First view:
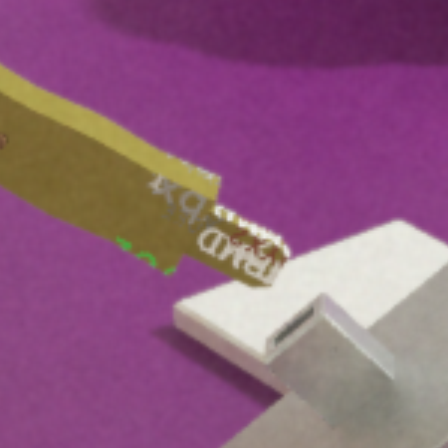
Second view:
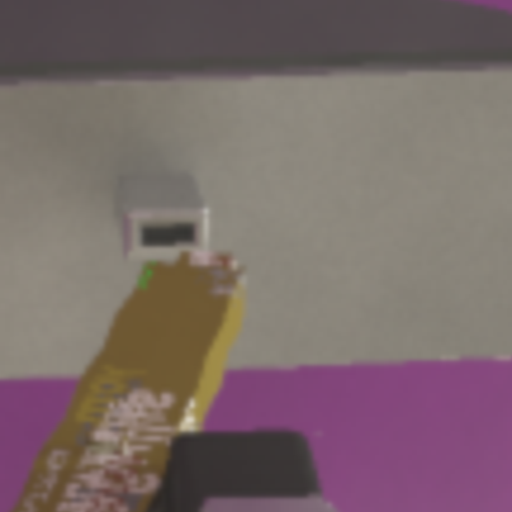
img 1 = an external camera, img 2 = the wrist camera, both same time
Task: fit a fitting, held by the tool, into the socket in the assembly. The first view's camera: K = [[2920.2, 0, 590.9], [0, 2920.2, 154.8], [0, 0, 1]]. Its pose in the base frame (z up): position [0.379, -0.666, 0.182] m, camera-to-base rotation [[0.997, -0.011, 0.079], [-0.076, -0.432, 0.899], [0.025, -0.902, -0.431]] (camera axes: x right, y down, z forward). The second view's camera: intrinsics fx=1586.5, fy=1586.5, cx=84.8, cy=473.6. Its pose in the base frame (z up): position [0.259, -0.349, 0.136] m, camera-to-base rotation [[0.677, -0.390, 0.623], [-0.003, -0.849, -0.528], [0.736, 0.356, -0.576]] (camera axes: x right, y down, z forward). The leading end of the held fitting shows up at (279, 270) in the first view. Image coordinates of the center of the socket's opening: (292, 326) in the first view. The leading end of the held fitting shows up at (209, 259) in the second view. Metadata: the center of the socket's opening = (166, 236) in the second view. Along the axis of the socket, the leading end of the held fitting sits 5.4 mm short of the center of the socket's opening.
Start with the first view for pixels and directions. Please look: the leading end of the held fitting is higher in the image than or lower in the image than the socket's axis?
Higher
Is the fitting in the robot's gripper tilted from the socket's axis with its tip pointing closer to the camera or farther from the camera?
Closer
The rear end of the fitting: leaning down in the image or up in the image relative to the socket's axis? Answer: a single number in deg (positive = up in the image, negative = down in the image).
-15
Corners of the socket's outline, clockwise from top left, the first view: (272, 337), (313, 304), (312, 314), (271, 348)
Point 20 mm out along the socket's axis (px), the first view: (148, 193)
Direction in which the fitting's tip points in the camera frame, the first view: [0.86, 0.46, 0.22]
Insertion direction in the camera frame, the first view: [0.65, 0.66, 0.37]
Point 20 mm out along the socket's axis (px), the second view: (196, 326)
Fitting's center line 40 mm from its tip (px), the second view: (125, 442)
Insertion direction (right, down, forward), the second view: [-0.09, -0.53, 0.85]
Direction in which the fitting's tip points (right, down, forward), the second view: [0.23, -0.46, 0.86]
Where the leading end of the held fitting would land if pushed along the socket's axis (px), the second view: (201, 236)
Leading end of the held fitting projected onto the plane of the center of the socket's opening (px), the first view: (318, 305)
